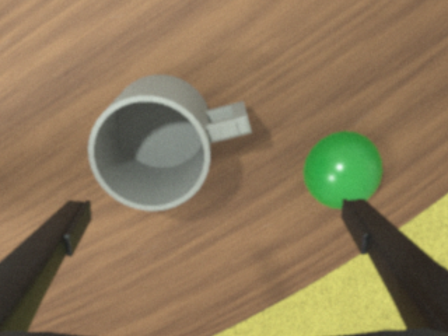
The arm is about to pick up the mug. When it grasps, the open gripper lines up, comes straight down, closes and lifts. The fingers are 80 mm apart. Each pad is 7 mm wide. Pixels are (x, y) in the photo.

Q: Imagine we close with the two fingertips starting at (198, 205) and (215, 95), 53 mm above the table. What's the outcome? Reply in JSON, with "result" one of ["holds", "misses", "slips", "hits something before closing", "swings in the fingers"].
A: {"result": "holds"}
